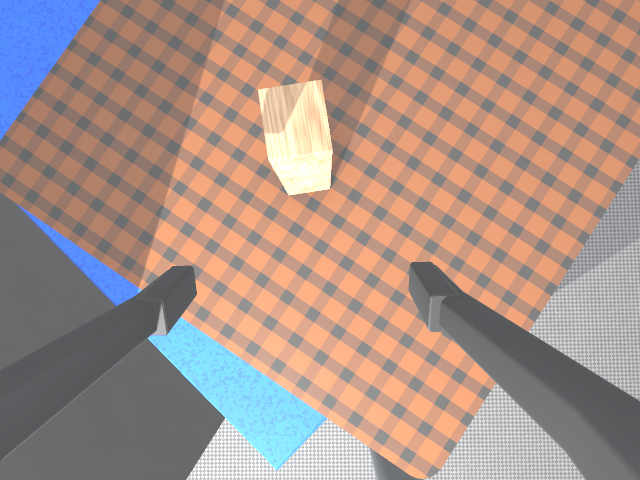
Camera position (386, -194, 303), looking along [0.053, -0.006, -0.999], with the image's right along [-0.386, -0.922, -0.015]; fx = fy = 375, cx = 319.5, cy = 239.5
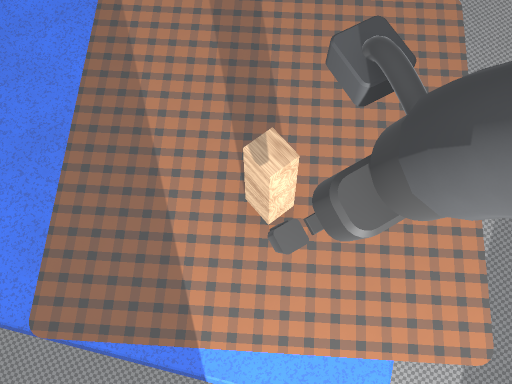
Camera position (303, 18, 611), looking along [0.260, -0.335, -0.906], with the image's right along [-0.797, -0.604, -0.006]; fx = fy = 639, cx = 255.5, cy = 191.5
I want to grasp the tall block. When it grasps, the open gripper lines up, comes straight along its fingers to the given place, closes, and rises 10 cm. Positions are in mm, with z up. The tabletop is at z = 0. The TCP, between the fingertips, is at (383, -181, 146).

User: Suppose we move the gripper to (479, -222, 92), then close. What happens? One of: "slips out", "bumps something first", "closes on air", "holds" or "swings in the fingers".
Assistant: holds

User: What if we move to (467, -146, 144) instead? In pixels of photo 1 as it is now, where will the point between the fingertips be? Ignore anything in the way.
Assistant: (152, 131)

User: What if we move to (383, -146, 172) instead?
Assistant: (202, 322)
